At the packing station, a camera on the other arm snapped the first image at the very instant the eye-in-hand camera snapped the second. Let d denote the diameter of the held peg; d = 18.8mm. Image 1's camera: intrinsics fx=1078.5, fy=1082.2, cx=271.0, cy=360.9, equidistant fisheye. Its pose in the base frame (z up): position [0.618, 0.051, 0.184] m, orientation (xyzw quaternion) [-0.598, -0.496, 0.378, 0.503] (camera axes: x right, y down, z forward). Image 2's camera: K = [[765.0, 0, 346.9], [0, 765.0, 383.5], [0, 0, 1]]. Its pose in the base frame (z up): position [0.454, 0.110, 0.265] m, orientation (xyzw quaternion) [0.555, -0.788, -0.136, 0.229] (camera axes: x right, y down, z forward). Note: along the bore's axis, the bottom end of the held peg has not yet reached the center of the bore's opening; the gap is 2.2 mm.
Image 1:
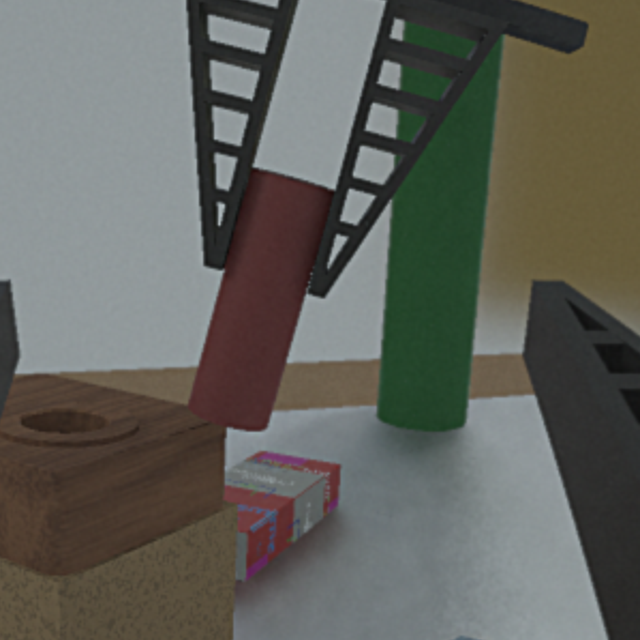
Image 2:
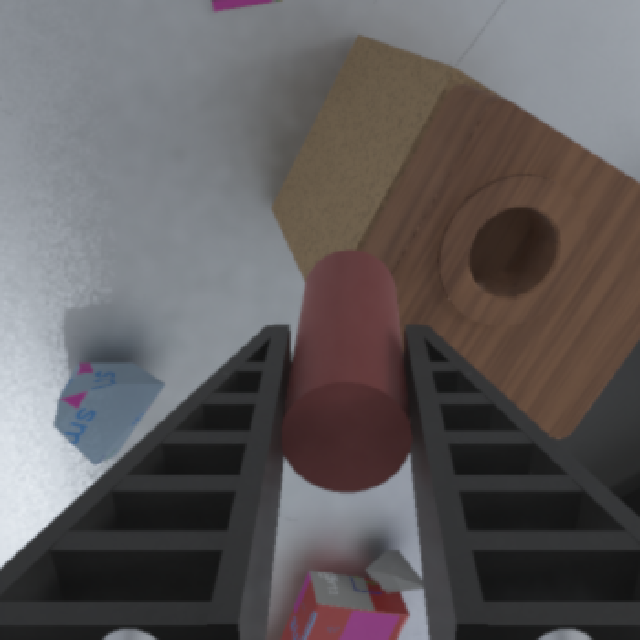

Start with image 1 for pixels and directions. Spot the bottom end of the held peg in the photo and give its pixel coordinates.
[227, 415]
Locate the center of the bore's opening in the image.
[64, 420]
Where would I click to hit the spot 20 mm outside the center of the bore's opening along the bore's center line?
[65, 332]
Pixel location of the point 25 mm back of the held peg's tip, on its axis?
[257, 309]
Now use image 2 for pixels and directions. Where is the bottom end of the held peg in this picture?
[349, 293]
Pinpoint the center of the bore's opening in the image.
[514, 254]
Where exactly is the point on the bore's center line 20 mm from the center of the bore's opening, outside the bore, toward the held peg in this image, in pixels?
[556, 288]
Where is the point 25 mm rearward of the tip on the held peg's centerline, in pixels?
[348, 347]
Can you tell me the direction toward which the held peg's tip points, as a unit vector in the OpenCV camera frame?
[0.01, -0.48, 0.88]
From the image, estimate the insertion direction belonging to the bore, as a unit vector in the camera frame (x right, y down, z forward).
[-0.21, -0.47, 0.86]
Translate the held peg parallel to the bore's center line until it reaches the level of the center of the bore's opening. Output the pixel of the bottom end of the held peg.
[347, 289]
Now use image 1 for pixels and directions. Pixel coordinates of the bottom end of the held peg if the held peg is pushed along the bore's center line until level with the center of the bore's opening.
[227, 425]
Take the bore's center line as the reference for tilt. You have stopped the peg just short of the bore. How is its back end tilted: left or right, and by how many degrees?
Right, 13°
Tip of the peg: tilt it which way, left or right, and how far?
13° to the right
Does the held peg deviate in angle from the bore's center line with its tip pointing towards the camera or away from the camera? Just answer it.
Away
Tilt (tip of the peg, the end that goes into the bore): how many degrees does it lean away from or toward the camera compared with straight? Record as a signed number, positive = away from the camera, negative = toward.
2°
